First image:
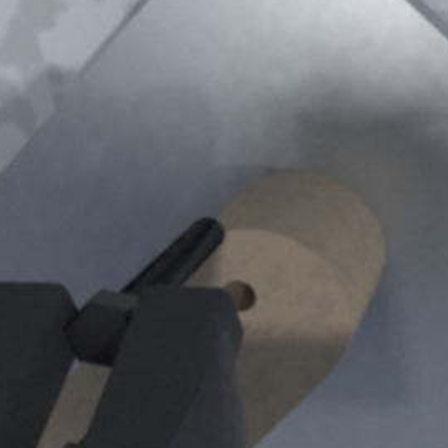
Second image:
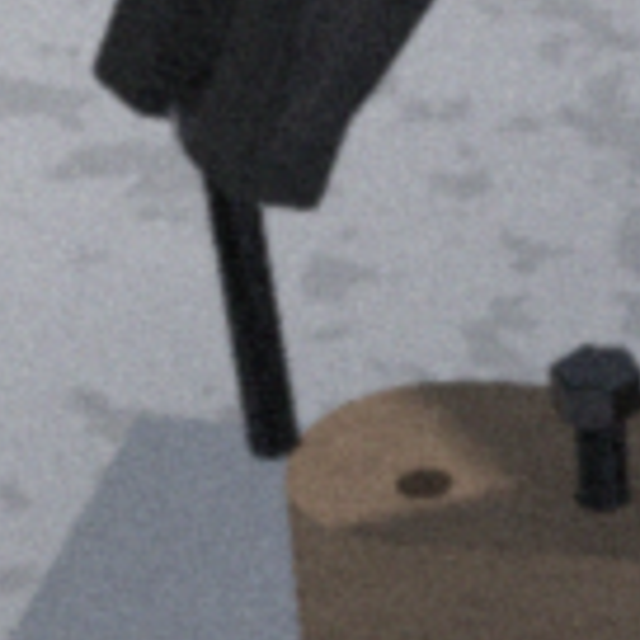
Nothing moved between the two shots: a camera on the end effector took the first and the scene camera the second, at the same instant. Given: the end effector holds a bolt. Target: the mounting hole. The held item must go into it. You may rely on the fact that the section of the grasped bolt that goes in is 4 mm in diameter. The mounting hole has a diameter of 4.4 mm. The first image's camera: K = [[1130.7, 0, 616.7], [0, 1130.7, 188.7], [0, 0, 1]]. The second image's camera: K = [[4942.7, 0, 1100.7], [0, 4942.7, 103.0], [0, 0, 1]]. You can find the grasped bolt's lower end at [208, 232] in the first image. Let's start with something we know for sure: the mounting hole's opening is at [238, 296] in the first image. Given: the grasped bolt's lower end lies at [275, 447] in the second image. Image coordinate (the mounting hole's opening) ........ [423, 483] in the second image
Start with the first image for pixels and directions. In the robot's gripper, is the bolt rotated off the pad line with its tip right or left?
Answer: left
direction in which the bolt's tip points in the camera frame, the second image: [0.06, 0.87, 0.49]
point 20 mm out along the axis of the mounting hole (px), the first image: [180, 375]
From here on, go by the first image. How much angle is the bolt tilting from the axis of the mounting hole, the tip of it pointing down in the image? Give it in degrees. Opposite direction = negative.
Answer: 3
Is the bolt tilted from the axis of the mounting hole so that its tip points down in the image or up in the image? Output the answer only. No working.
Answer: down
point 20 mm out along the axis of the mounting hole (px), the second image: [405, 250]
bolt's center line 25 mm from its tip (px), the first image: [121, 318]
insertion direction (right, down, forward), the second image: [0.00, 0.88, 0.47]
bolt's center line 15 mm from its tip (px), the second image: [245, 270]
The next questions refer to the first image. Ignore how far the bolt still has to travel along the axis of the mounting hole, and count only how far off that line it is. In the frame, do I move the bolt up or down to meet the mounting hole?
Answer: down
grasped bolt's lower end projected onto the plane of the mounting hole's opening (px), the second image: [283, 534]
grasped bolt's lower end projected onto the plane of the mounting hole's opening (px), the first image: [229, 208]
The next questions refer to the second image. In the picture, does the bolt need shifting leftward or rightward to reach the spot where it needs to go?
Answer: It needs shifting rightward.
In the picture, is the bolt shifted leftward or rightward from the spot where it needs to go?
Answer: It's shifted leftward.
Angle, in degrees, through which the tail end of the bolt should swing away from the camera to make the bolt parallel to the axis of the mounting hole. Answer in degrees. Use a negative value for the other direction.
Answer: 1
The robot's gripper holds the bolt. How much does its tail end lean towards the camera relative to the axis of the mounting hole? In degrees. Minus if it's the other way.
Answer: 1
